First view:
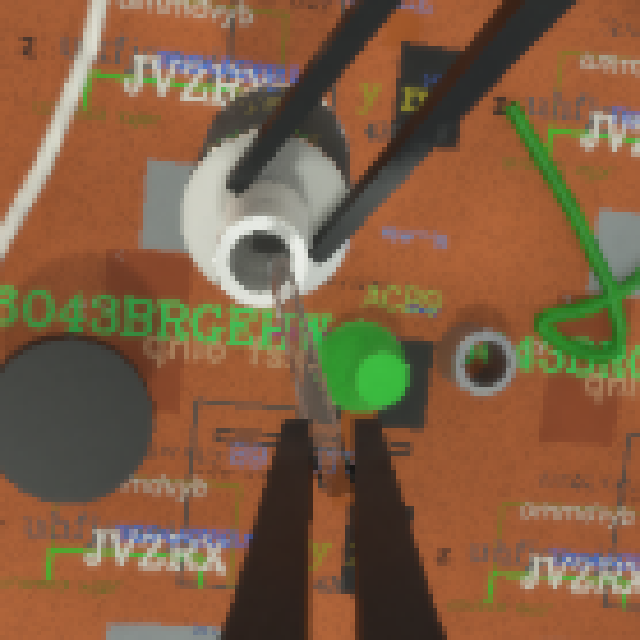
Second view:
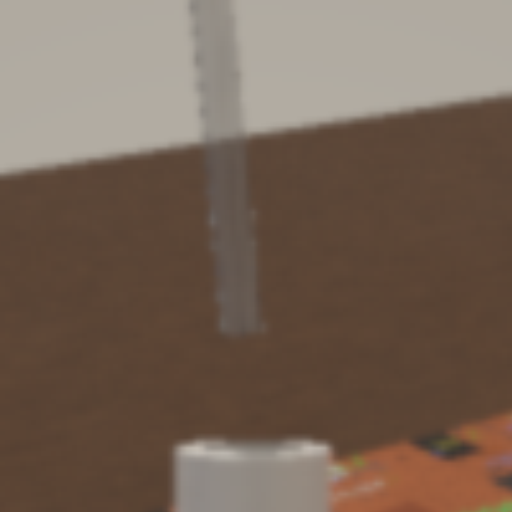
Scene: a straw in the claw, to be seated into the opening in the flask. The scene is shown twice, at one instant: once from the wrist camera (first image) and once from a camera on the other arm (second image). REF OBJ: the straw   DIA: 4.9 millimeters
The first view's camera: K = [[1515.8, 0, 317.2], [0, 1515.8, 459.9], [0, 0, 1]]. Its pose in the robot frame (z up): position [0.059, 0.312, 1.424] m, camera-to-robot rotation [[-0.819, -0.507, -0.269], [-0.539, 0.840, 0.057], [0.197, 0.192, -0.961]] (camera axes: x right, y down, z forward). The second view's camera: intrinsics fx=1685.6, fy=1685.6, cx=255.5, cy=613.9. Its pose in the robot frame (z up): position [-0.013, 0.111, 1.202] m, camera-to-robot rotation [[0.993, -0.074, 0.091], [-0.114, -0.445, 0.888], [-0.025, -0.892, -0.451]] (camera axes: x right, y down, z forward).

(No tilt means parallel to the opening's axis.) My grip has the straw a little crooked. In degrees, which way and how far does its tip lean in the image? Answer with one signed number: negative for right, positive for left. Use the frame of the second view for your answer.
-5°
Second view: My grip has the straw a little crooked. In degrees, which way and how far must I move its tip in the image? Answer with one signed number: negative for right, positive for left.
5°
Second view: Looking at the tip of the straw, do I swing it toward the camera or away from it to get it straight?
Toward
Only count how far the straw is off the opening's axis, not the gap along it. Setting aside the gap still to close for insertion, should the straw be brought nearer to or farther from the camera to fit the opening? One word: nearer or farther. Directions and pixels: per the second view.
farther
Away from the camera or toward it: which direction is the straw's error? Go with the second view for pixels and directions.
Toward the camera.
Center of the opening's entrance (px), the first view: (260, 262)
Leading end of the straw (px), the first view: (278, 268)
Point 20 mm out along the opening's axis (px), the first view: (256, 291)
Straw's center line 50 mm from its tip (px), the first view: (303, 359)
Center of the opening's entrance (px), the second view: (253, 447)
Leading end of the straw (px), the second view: (242, 332)
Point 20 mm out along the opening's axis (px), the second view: (253, 280)
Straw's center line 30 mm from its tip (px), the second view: (217, 67)
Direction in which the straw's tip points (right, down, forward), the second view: [0.09, 0.97, 0.24]
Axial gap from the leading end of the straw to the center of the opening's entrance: 13.9 mm
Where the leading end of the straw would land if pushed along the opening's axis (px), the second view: (242, 450)
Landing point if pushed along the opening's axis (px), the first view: (281, 249)
